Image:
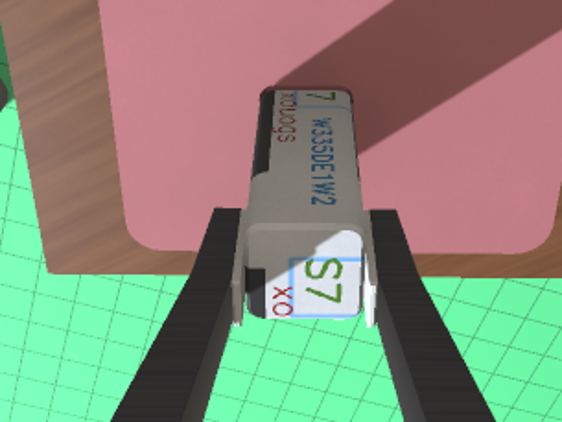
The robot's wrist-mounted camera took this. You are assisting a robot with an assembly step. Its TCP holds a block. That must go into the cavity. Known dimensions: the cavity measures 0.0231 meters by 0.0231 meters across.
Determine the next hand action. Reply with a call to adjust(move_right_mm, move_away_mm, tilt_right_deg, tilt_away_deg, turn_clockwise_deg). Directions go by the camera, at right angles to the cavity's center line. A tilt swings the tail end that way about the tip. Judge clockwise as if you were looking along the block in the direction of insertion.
adjust(0.1, -0.1, 0, 0, 0)

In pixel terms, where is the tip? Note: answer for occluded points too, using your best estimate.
[305, 129]

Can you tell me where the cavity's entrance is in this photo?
[306, 127]

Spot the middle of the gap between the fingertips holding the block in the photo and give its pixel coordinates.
[305, 229]

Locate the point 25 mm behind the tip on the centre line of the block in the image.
[305, 182]

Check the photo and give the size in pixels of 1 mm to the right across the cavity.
4.0

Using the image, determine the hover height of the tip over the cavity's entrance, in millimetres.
1.2

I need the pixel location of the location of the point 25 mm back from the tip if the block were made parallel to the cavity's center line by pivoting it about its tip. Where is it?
[305, 182]

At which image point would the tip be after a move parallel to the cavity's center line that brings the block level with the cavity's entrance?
[305, 127]
